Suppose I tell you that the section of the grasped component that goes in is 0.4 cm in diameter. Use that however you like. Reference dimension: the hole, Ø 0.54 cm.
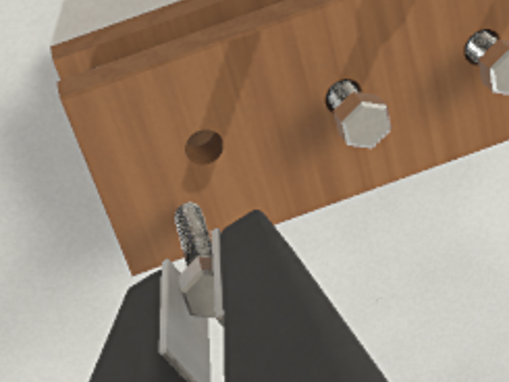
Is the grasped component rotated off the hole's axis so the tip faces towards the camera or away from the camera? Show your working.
Tip at x=188, y=214
20 mm back along its center line: x=208, y=285
If it were straight, that would be at x=219, y=299
The difference has a component of 15.8 px towards the camera
At about 6.63 px/mm, that's 15.8 / 6.63 = 2.4 mm
Its back end leans asin(2.4 / 20) = 7° that way, so its tip points away from the camera
So: Away
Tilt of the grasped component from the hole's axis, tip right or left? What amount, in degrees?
2° right
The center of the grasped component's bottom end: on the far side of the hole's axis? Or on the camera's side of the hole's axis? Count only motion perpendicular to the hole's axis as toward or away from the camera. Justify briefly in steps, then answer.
Tip at x=188, y=214, hole at x=204, y=147
Gap along the axis ≈ 2.0 mm
Pushed straight in, it lands at x=185, y=207
Its miss has a component of 48.7 px away from the camera
Scale that way ≈ 6.17 px/mm
Offset = 48.7 / 6.17 = 7.9 mm
So: Far side
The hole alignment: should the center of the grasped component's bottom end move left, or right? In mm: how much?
5.6 mm right
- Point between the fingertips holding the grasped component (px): x=209, y=268
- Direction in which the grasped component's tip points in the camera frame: [-0.12, -0.37, 0.92]
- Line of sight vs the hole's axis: 30°
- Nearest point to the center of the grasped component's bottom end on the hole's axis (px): x=207, y=153
